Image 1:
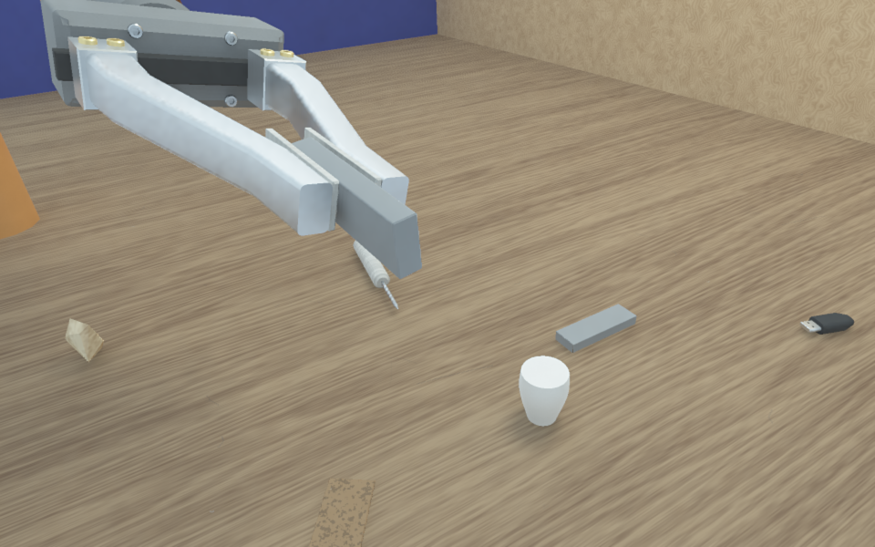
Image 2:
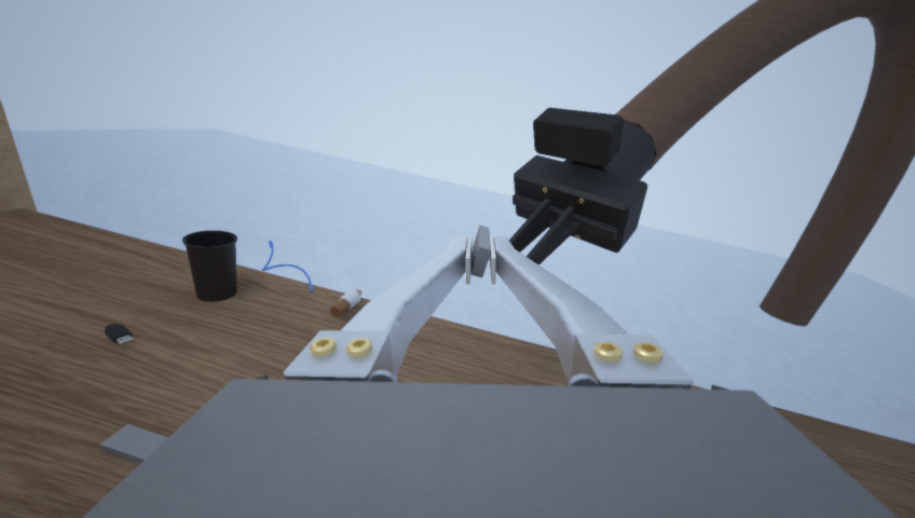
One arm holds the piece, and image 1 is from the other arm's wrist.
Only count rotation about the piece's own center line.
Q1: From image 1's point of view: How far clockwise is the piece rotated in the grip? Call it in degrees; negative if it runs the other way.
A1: -17

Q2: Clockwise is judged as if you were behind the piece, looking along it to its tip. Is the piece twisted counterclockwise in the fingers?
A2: No

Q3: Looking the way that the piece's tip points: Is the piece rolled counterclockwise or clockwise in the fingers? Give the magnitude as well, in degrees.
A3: Clockwise, 17°

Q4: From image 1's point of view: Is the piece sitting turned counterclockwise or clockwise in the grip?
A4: Counterclockwise
